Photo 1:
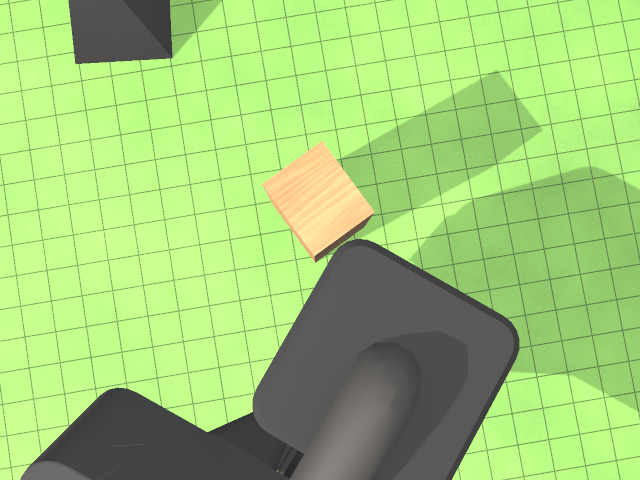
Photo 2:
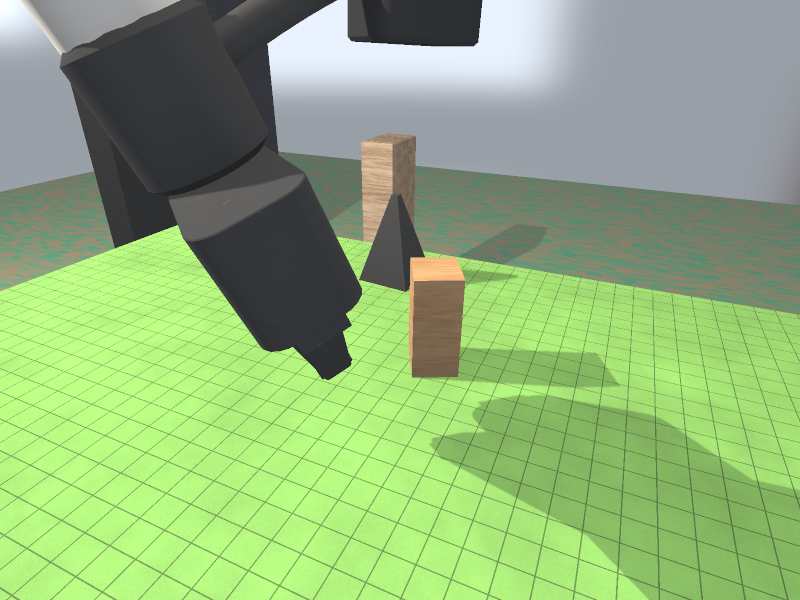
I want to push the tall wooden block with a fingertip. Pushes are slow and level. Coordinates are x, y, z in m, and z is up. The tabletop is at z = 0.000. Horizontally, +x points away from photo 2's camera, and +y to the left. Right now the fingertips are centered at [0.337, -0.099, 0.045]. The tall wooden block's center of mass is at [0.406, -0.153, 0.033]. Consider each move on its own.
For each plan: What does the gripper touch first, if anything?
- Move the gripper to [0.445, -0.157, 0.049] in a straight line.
The tall wooden block
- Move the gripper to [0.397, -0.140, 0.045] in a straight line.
The tall wooden block
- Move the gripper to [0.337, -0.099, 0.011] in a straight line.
Nothing
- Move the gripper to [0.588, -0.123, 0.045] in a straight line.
The plastic pyramid
